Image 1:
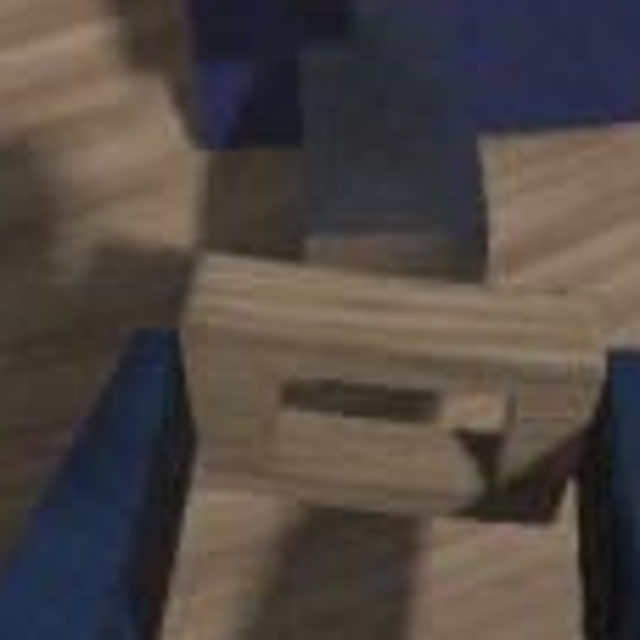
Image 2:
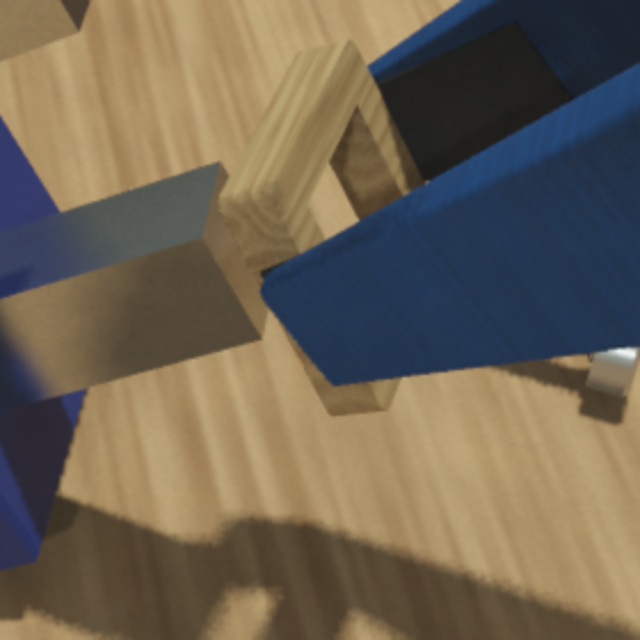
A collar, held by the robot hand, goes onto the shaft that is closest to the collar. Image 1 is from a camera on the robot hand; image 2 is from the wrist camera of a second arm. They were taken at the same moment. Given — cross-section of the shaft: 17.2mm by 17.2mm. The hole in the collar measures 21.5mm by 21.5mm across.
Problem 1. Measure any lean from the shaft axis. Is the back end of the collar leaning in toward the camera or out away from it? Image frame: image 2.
toward

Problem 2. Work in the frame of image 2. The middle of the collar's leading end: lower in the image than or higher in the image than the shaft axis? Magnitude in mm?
0.4 mm lower

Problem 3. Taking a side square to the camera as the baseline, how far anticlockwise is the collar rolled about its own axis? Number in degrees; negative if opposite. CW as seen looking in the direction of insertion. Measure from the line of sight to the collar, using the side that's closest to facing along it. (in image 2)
33

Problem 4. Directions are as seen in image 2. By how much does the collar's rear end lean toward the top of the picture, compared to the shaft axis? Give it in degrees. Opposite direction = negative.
-6

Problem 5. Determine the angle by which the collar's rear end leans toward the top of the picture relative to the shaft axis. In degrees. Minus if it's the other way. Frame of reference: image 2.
-6

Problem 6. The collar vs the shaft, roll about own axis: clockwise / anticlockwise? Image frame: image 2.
Clockwise

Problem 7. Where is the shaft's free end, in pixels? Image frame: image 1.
(397,283)

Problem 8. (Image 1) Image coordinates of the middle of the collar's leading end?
(394,371)

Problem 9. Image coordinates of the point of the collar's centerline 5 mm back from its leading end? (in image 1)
(387,416)

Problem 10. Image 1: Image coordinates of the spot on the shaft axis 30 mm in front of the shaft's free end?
(416,557)

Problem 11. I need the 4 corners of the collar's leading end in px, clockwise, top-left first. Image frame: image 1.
(196,247), (611,291), (558,464), (219,425)

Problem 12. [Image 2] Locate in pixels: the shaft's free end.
(241,248)

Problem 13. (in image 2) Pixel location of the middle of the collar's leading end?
(314,230)

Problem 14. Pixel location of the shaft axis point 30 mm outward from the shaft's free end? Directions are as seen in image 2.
(463,182)

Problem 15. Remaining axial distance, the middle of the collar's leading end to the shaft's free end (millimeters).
10.3 mm

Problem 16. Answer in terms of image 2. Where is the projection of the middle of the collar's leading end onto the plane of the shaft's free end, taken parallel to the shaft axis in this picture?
(240,252)

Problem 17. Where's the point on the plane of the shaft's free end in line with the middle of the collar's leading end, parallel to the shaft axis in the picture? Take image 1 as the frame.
(388,283)

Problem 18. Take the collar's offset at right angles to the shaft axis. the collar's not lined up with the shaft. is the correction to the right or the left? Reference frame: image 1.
to the right

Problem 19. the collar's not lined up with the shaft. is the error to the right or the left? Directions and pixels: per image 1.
to the left

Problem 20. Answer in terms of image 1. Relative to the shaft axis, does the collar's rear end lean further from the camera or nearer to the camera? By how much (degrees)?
1° further
